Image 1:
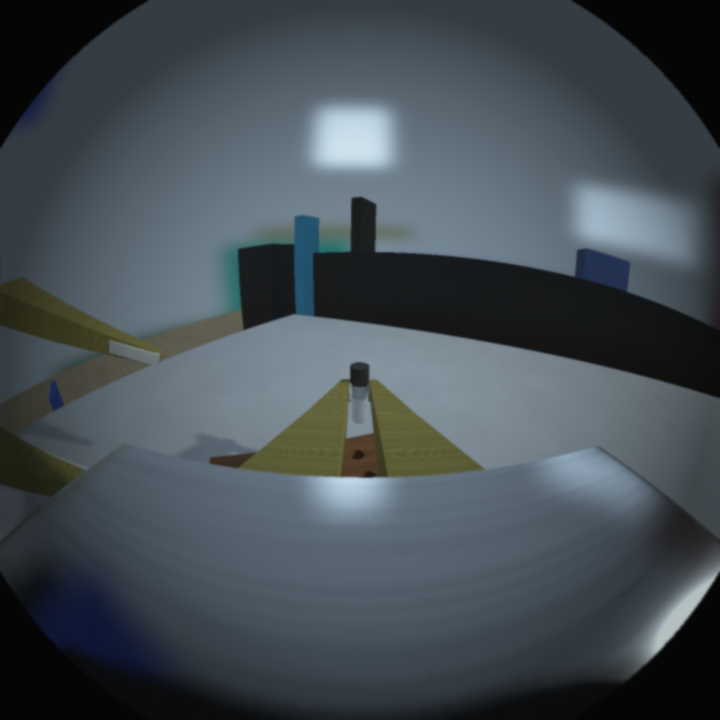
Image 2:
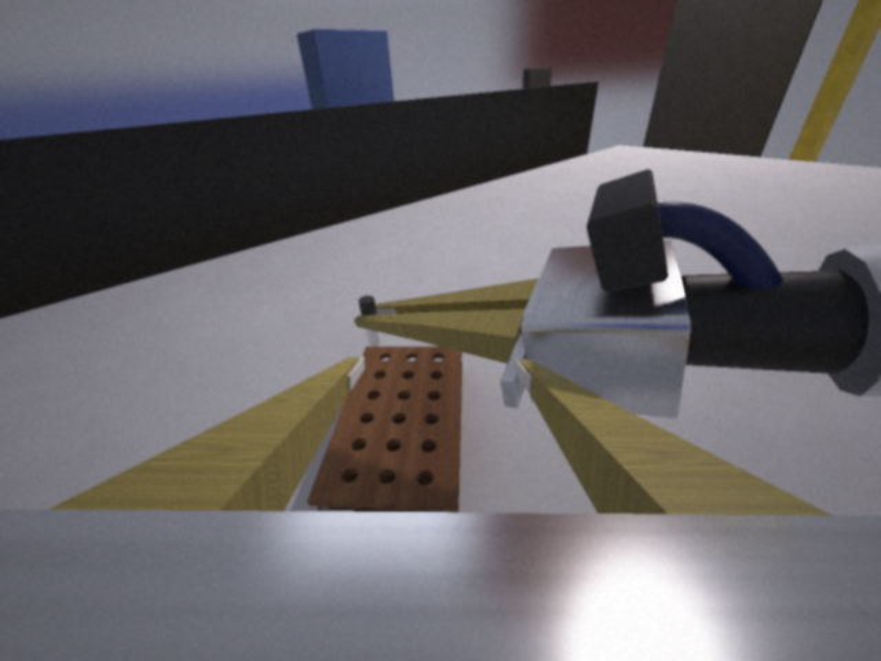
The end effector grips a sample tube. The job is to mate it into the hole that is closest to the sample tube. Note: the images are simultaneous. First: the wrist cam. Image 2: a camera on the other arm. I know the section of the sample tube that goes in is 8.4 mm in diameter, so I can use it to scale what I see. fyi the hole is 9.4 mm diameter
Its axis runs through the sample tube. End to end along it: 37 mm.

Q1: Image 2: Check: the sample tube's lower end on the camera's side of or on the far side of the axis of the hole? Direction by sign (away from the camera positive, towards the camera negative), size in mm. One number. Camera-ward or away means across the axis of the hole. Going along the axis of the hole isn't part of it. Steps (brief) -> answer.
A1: Image 2: tip at (374, 345), hole at (379, 374)
Image 1: tip at (358, 422), hole at (357, 454)
Let g be the gap along the axis, d the offset away from image 2's camera, and s the offset to the right in image 2
s ≈ 0.2 mm
In image 2 it looks 20.5 mm out along the axis: 0.77 g + 0.64 d = 20.5
In image 1 it looks 0.4 mm across the axis (right is positive): 0.79 d + 0.61 s = 0.4
Solving: g = 26.3 mm, d = 0.4 mm
Final answer: 0.4
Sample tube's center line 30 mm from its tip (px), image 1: (359, 377)
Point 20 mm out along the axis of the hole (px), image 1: (357, 430)
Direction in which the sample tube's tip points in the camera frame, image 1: [-0.02, 0.93, 0.37]
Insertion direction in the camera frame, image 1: [-0.02, 0.93, 0.37]
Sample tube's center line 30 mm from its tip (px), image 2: (368, 308)
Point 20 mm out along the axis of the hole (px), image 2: (375, 353)
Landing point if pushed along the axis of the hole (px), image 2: (380, 374)
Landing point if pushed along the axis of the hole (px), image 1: (357, 454)
